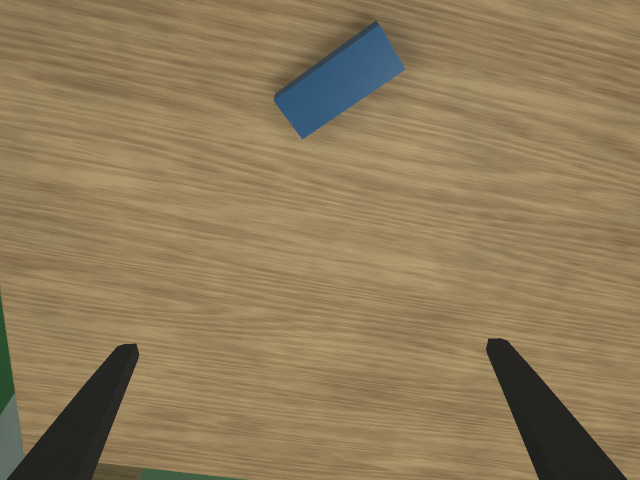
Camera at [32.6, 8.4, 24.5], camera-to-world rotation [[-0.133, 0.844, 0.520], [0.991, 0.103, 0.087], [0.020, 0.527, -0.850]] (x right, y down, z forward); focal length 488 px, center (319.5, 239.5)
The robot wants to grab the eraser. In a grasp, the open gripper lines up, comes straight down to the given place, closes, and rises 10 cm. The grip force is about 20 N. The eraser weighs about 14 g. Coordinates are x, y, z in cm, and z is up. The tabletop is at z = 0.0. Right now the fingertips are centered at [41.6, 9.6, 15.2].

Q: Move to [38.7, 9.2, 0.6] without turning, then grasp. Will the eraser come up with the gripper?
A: Yes.

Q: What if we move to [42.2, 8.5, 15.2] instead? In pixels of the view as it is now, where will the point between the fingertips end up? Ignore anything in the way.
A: [266, 358]

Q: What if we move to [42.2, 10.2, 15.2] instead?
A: [332, 364]

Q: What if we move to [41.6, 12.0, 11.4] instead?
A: [383, 271]

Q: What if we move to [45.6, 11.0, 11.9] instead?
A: [335, 366]
